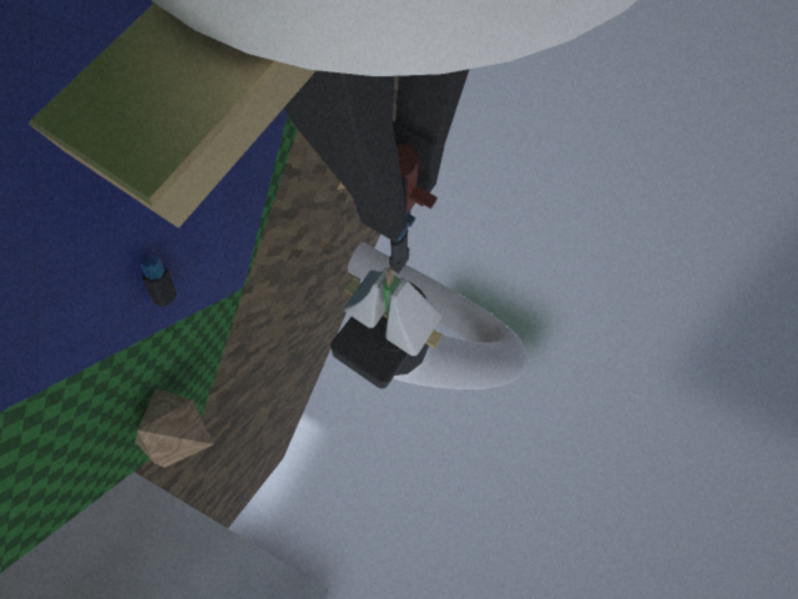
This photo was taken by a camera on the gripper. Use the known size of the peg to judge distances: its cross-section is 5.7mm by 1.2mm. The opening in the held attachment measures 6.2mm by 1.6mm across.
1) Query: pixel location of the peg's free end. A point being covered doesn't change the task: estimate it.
(389, 268)
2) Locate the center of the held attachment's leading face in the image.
(399, 263)
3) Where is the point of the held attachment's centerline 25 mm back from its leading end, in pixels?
(399, 245)
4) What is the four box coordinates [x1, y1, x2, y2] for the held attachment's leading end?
[389, 253, 409, 274]
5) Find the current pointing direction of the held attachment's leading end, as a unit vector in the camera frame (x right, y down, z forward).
[0.02, 0.27, 0.96]
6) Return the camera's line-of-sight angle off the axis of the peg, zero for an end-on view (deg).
20°
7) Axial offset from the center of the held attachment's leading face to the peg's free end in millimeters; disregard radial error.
1 mm
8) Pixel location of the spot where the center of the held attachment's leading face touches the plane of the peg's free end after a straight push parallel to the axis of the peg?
(399, 264)
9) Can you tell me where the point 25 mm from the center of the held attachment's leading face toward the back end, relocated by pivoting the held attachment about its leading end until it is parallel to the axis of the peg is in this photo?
(399, 245)
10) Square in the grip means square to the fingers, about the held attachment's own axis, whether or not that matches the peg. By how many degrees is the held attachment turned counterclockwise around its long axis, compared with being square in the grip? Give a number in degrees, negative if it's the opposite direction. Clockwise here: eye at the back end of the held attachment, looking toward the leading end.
0
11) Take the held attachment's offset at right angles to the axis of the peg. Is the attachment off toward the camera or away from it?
away
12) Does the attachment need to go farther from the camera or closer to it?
Closer to the camera, by 2 mm.
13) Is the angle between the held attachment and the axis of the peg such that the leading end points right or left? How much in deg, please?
0°
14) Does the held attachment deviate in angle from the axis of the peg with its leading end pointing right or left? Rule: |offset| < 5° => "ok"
ok
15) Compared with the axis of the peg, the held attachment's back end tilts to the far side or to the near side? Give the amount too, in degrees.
0°
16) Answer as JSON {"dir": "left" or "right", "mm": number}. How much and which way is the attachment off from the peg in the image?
{"dir": "right", "mm": 6}
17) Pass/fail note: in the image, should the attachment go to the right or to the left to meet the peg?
To the left
